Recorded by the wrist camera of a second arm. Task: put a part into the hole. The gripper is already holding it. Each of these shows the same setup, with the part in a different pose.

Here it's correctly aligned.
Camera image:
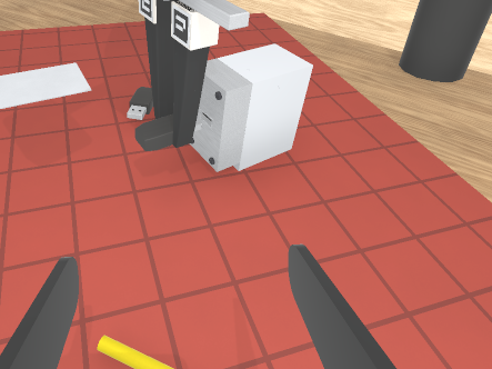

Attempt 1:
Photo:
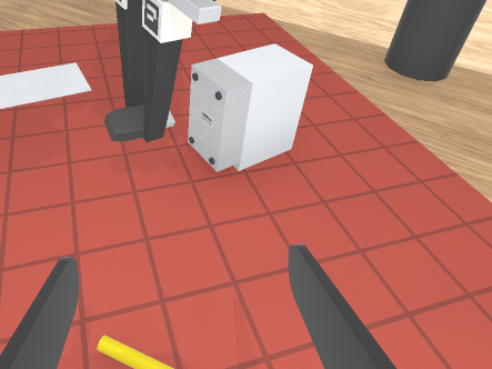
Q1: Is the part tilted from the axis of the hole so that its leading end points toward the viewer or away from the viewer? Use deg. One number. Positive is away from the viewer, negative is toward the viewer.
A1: 5.1

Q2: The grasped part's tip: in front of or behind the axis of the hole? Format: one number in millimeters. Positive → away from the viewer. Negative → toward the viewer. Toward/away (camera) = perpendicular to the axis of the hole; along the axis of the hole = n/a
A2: -0.9

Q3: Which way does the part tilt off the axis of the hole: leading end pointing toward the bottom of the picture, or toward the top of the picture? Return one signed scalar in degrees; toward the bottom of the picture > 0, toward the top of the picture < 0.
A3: 5.4

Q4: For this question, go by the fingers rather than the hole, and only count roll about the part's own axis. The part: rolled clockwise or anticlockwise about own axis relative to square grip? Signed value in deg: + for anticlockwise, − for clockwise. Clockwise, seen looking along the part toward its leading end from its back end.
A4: -21.2
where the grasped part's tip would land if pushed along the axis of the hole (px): (202, 105)
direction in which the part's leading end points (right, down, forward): [0.83, -0.20, 0.52]

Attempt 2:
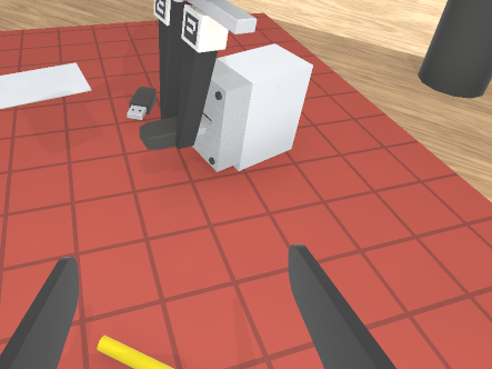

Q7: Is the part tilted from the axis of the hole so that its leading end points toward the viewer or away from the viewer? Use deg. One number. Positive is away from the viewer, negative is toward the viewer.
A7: -1.2

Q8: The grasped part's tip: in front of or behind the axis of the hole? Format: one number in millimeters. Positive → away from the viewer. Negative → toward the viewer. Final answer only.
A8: 2.6

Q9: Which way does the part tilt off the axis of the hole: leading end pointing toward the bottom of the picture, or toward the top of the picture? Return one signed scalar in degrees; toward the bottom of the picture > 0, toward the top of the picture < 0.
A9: 5.7

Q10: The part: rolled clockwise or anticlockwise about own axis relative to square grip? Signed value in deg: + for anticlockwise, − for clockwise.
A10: 0.0
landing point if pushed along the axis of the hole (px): (205, 123)
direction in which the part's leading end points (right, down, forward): [0.88, -0.20, 0.42]

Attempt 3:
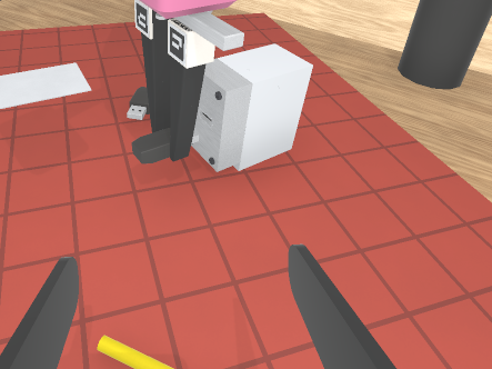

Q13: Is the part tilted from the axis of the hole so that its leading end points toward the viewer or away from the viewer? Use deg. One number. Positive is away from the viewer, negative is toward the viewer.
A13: -0.4

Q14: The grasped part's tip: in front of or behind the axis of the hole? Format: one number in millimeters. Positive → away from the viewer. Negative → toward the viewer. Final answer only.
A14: 2.5

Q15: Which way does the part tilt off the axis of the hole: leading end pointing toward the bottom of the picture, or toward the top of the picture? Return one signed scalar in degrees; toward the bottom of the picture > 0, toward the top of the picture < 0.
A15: 0.3

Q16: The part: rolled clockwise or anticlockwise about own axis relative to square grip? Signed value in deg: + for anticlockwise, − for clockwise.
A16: 6.7
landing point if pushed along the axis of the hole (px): (207, 129)
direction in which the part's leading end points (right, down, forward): [0.85, -0.29, 0.43]

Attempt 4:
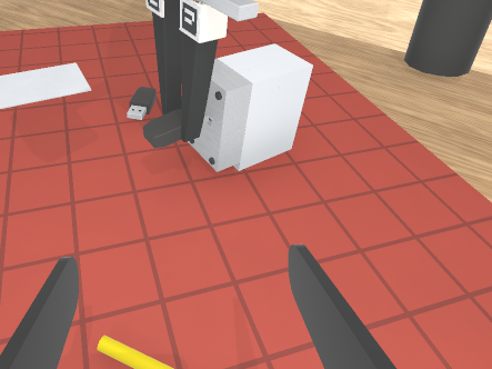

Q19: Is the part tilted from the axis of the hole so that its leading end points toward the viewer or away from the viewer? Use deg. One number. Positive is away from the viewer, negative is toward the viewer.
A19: -0.7

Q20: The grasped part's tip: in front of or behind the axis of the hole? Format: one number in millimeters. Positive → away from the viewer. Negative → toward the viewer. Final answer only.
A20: -1.7

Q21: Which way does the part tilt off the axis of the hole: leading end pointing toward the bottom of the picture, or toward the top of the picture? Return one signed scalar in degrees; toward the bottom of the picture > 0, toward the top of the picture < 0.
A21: -4.6

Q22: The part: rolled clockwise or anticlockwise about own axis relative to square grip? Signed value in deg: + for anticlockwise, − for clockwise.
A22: -0.1
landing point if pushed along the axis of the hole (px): (205, 113)
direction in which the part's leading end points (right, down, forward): [0.83, -0.37, 0.42]

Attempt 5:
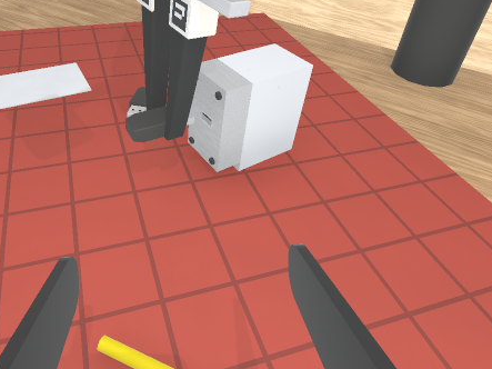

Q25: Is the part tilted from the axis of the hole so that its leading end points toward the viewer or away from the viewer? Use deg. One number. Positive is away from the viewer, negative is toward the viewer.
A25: -2.6

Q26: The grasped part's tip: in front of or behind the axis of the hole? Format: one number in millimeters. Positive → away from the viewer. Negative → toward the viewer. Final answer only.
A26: -1.9

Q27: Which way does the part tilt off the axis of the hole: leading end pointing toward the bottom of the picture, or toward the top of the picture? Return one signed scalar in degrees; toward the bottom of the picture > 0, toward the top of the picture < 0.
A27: 3.1

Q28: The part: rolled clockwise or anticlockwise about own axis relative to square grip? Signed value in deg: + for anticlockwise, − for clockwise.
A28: 0.0
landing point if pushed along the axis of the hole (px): (204, 110)
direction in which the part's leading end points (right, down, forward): [0.88, -0.25, 0.40]

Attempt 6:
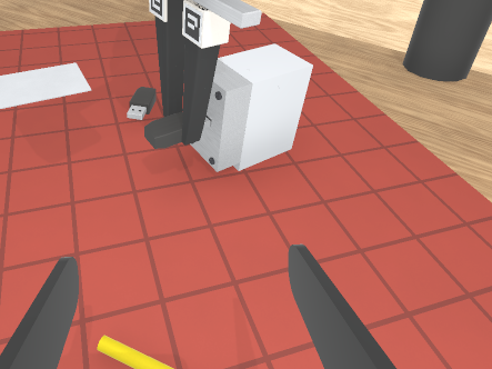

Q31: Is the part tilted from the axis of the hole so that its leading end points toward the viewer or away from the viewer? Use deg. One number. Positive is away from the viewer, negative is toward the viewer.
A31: 0.1

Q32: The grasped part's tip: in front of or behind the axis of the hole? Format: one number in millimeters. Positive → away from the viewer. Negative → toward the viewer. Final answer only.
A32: 0.0

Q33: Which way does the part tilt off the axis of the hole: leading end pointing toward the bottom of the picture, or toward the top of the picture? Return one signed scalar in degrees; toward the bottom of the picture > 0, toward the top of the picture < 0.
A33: -0.6

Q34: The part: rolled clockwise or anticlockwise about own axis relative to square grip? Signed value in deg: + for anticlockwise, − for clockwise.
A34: 0.0
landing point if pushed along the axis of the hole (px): (205, 118)
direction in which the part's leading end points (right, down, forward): [0.85, -0.31, 0.44]

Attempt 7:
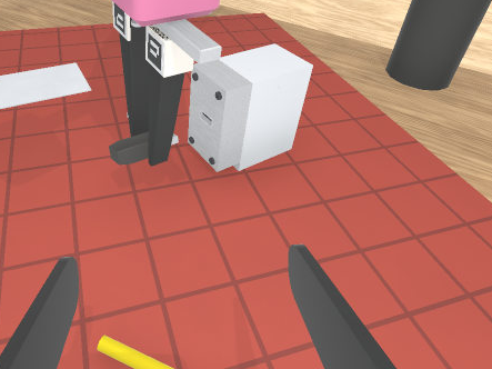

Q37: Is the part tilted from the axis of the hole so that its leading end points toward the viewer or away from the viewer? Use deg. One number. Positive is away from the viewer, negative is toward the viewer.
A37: 1.2

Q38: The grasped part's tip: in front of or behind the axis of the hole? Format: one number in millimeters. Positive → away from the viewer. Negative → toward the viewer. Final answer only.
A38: 4.0

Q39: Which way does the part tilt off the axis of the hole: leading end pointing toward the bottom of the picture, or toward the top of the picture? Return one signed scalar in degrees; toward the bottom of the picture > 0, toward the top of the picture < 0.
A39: 1.3

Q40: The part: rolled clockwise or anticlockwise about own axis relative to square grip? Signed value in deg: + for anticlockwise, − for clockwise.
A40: 22.9
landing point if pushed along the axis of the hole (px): (205, 126)
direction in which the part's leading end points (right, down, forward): [0.85, -0.27, 0.46]
